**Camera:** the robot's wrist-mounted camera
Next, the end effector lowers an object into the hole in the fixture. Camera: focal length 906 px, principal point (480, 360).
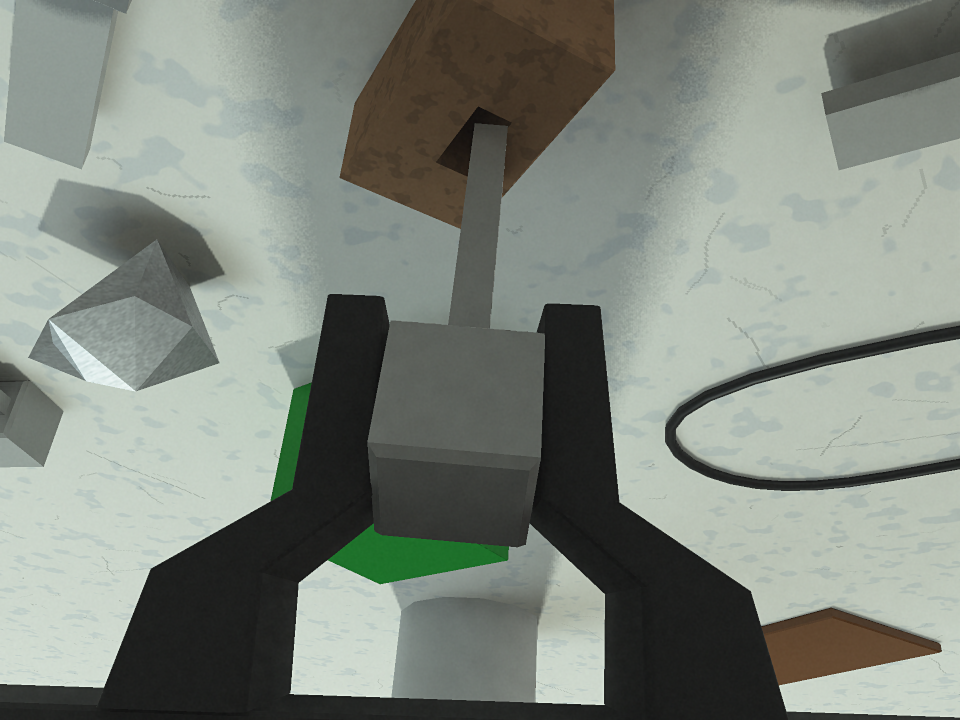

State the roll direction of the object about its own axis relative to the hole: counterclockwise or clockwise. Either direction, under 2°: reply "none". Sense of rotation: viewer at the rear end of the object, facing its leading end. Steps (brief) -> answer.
Across its leading end, its midline runs from (472, 158) to (504, 161)
Matched to the hole, that would run from (475, 152) to (502, 166)
So it's rolled about 27° counterclockwise
Answer: Counterclockwise

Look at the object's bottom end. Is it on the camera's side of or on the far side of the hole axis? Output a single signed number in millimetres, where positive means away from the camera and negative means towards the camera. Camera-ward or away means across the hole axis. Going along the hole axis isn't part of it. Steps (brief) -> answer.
Leading end at (488, 159), hole at (472, 143)
Gap along the axis ≈ 1.1 mm
Pushed straight in, it lands at (489, 154)
Its miss has a component of 9.6 px away from the camera
Scale that way ≈ 4.9 px/mm
Offset = 9.6 / 4.9 = 2.0 mm
Answer: 2.0

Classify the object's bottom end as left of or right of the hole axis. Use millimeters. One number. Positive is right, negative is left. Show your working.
Leading end at (488, 159), hole at (472, 143)
Gap along the axis ≈ 1.1 mm
Pushed straight in, it lands at (489, 154)
Its miss has a component of 17.6 px right
Scale that way ≈ 6.69 px/mm
Offset = 17.6 / 6.69 = 2.6 mm
Answer: 2.6

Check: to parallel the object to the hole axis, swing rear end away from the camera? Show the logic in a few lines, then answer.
If it were straight, the object would be seen about 45° from end-on
It's seen about 37° from end-on
Its rear end leans 45 - 37 = 8° towards the camera, so its leading end points away from the camera
Answer: Yes

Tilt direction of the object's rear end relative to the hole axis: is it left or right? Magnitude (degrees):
Left, 1°

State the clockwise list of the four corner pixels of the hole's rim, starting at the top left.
(478, 106), (512, 122), (467, 176), (435, 162)

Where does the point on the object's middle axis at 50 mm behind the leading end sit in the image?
(459, 426)

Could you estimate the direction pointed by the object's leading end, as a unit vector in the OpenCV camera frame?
[0.07, -0.75, 0.66]

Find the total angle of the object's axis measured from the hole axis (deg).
9°
